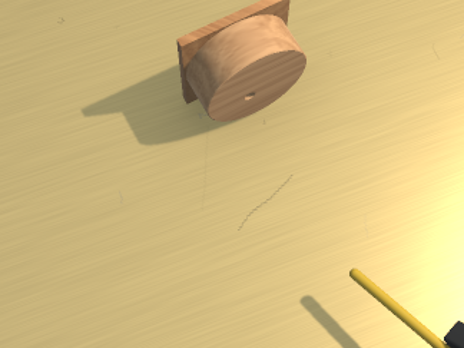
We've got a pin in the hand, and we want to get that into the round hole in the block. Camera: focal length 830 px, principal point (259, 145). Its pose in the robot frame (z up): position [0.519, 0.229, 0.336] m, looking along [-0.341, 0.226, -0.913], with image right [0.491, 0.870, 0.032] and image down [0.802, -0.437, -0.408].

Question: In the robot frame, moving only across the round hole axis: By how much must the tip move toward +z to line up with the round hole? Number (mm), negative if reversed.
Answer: -1.1
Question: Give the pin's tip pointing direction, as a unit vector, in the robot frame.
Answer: [-0.95, -0.30, -0.09]
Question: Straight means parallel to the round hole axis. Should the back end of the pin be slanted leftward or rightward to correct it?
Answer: It should be slanted leftward.
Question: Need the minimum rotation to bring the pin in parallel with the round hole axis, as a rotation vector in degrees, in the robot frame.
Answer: [0, 5, -17]
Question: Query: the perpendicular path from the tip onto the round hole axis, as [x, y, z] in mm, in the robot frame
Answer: [0.0, 3.1, -1.1]
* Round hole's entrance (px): (250, 95)
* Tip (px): (350, 270)
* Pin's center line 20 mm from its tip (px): (390, 304)
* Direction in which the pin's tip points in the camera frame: [-0.73, -0.60, 0.34]
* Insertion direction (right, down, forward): [-0.49, -0.80, 0.34]
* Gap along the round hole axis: 86.8 mm
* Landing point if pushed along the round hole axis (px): (243, 97)
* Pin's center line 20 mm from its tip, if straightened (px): (378, 314)
